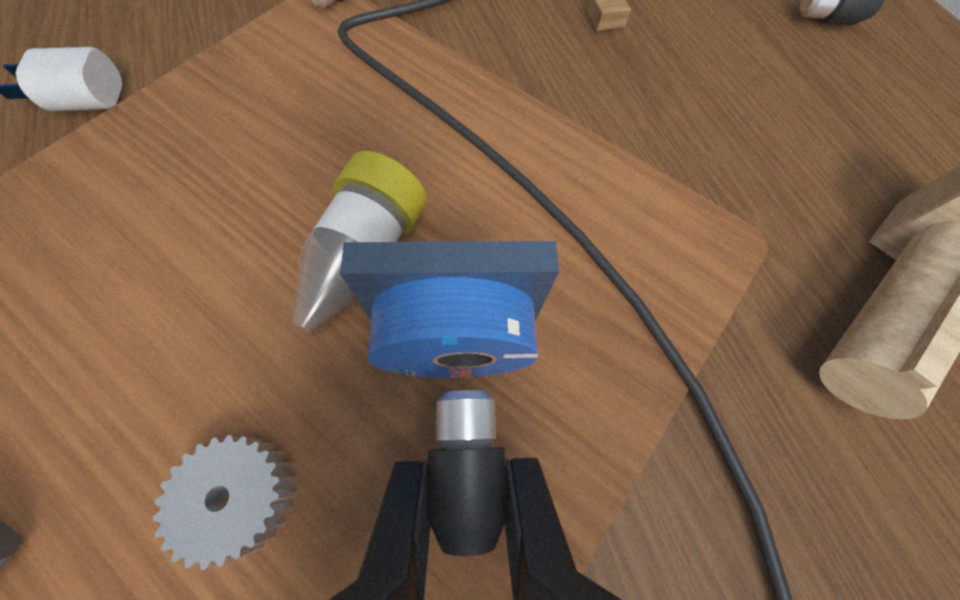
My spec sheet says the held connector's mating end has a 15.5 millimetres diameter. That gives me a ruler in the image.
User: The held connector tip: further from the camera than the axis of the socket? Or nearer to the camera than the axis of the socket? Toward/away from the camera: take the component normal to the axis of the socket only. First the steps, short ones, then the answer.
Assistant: Leading end at [465, 392], socket at [465, 360]
Gap along the axis ≈ 9.6 mm
Pushed straight in, it lands at [464, 357]
Its miss has a component of 3.1 px nearer to the camera
Scale that way ≈ 0.86 px/mm
Offset = 3.1 / 0.86 = 3.6 mm
=> Nearer

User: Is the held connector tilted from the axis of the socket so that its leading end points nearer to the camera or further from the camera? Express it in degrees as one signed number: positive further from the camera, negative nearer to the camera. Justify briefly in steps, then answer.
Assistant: If it were straight, the held connector would be seen about 81° from end-on
It's seen about 84° from end-on
Its rear end leans 84 - 81 = 3° further from the camera, so its leading end points nearer to the camera
=> -3
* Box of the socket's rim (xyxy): [437, 353, 492, 366]
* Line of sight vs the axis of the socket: 76 degrees
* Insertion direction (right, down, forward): [-0.03, -0.92, 0.38]
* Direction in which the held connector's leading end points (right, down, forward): [-0.03, -0.95, 0.32]
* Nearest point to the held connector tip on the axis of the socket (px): [465, 394]
